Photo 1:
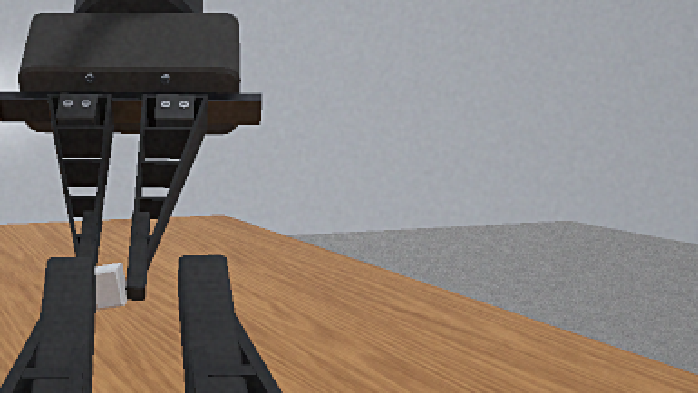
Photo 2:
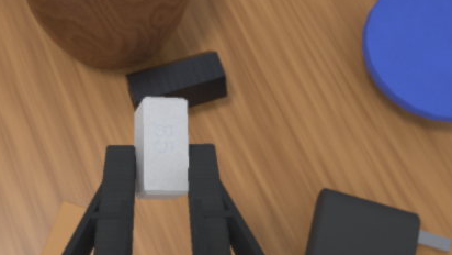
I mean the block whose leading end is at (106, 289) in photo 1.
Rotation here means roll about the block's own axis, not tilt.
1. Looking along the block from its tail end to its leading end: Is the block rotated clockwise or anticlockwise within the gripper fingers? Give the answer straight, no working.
Clockwise
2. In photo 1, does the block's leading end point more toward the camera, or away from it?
Toward
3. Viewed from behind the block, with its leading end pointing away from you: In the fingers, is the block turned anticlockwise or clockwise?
Clockwise
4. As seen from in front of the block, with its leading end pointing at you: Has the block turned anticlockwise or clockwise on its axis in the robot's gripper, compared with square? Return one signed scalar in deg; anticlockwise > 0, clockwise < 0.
12
